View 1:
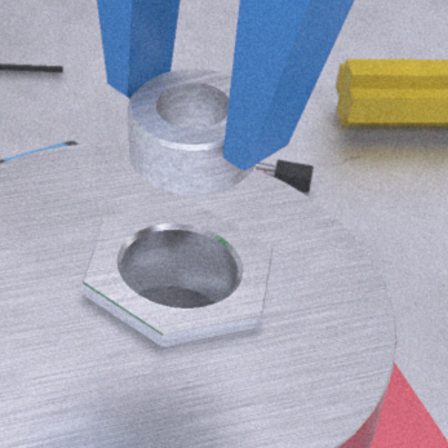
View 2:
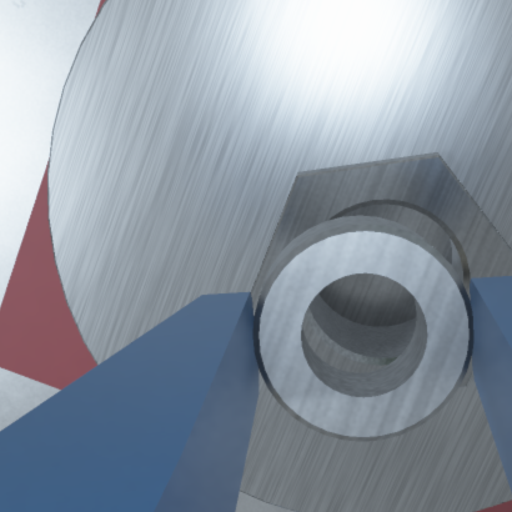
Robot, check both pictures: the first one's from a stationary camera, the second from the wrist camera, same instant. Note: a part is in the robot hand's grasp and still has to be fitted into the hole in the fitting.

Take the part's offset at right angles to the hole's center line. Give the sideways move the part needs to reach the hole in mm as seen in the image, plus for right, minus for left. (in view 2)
+5.6 mm
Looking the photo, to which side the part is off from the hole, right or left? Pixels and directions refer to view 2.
Left
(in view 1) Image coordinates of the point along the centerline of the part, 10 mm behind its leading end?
x=193, y=120
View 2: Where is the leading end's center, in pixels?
x=359, y=316
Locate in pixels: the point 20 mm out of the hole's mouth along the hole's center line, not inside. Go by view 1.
x=187, y=207
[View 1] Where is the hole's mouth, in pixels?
x=180, y=264
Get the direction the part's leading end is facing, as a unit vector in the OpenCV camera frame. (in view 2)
[-0.02, -0.15, 0.99]
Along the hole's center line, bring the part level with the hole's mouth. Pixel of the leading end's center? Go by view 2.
x=355, y=252
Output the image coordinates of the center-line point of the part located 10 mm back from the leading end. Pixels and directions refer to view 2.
x=362, y=329
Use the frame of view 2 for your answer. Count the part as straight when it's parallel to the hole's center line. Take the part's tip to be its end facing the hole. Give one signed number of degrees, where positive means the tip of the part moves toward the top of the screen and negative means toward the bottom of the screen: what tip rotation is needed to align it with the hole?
6
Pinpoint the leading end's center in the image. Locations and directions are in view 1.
x=193, y=152
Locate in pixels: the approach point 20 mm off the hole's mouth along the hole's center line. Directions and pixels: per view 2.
x=388, y=312
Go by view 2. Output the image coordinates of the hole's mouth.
x=384, y=284
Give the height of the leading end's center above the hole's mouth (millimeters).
44.0
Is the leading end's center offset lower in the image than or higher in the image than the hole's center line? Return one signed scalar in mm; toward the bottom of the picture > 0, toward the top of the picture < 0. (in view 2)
-6.4
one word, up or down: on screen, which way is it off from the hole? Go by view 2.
up
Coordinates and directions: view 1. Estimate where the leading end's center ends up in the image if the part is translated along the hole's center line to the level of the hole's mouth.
x=176, y=285
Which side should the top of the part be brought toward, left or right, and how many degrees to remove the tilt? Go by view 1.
Right, 6°
